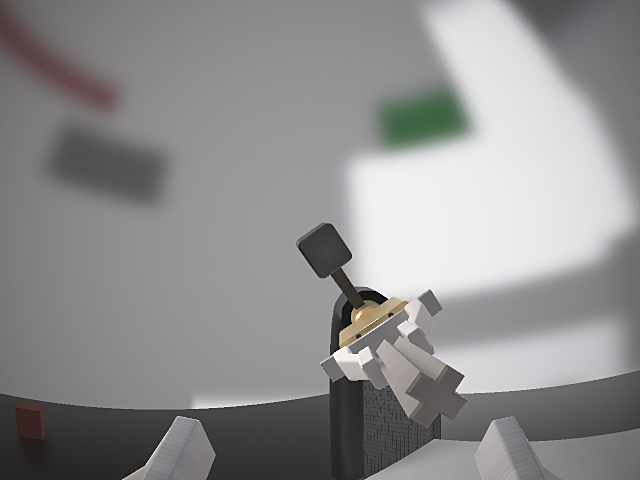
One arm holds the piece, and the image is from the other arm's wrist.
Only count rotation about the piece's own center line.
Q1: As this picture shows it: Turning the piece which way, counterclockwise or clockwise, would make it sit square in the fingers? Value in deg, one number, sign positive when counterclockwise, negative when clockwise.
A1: -22

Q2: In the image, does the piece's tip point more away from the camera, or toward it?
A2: toward

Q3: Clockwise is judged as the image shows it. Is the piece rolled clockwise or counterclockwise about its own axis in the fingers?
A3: counterclockwise
